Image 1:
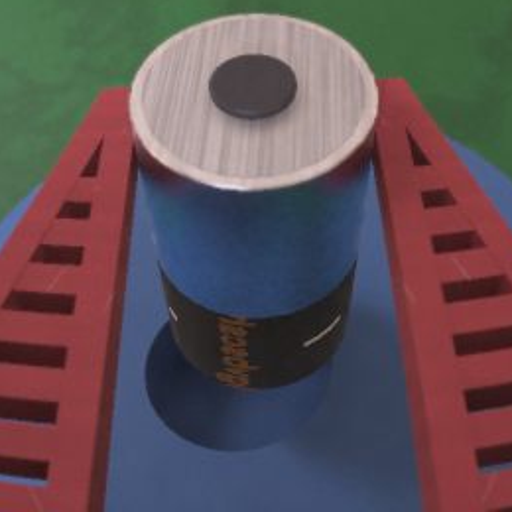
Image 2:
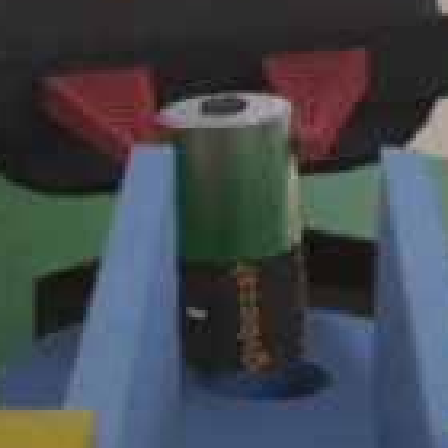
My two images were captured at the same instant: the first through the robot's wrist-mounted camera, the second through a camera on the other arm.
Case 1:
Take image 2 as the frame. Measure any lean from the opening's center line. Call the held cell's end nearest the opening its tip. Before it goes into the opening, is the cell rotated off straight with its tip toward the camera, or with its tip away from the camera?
It's rotated with its tip away from the camera.

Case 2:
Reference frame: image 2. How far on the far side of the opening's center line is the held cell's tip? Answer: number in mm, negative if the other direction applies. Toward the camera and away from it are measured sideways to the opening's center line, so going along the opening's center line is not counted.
-6.2

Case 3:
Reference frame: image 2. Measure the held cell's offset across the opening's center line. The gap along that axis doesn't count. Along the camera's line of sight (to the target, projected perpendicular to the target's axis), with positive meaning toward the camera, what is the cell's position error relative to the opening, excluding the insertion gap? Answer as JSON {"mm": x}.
{"mm": 6.2}

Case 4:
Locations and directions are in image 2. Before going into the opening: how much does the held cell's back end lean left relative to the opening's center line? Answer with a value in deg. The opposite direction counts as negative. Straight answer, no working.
6
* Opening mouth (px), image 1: (236,367)
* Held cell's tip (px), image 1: (259,314)
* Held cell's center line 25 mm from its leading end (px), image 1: (256,224)
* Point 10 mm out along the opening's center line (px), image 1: (226,344)
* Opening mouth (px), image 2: (261,376)
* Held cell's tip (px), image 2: (244,349)
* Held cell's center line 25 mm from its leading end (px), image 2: (234,232)
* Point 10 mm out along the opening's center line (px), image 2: (263,330)
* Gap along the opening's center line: 7.8 mm
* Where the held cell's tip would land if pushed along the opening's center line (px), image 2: (242,385)
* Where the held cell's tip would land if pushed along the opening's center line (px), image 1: (265,333)

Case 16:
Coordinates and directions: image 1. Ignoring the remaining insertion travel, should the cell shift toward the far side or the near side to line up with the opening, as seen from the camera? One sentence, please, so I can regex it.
It should shift toward the near side.
